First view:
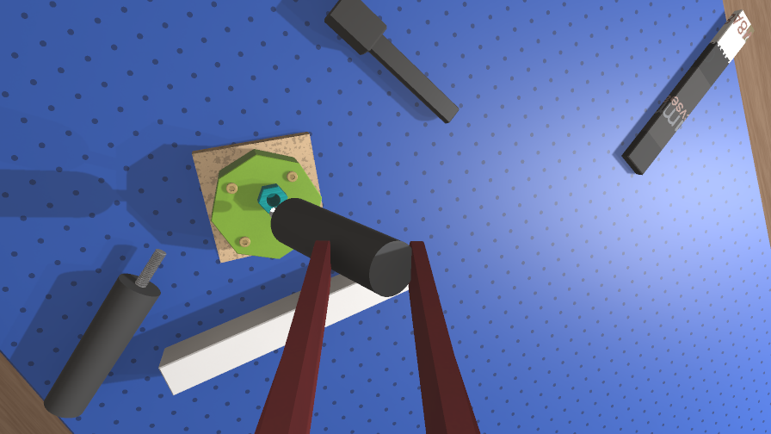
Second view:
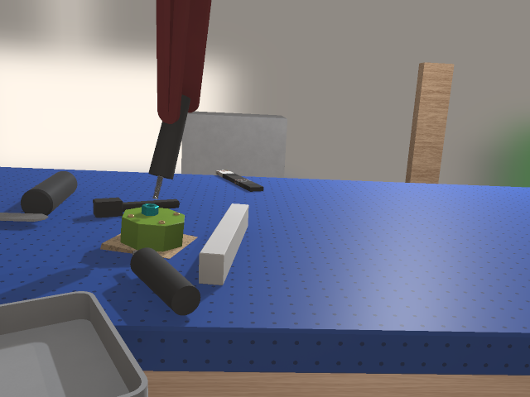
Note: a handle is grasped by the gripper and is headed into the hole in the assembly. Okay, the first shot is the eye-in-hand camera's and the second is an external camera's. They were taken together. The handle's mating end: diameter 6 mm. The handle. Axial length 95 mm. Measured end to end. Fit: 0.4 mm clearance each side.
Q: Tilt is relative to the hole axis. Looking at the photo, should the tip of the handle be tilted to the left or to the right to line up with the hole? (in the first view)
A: To the right.
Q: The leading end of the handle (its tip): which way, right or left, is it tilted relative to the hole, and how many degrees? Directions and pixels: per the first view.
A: Left, 18°
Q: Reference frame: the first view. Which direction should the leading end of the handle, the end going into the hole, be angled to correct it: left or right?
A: right
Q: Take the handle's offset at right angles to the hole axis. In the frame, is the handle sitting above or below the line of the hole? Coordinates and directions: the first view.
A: Below
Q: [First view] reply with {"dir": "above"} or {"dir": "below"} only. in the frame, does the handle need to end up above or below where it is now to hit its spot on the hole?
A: {"dir": "above"}
